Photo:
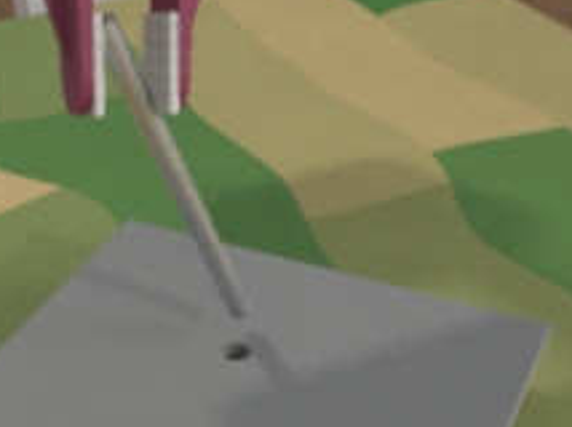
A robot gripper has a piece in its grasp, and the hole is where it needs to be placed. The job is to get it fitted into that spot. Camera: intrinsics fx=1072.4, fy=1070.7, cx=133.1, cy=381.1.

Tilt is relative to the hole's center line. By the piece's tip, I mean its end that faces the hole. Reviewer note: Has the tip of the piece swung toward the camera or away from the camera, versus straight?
The tip has swung 7° away from the camera.

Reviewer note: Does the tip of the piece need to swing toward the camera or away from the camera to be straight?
The tip needs to swing 7° toward the camera.

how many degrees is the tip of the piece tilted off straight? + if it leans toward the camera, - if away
-7°

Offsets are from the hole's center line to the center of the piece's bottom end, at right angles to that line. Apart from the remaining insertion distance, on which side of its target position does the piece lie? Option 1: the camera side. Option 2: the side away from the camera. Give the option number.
2

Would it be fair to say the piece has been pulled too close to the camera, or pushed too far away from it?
pushed

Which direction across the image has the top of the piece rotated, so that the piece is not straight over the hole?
Left
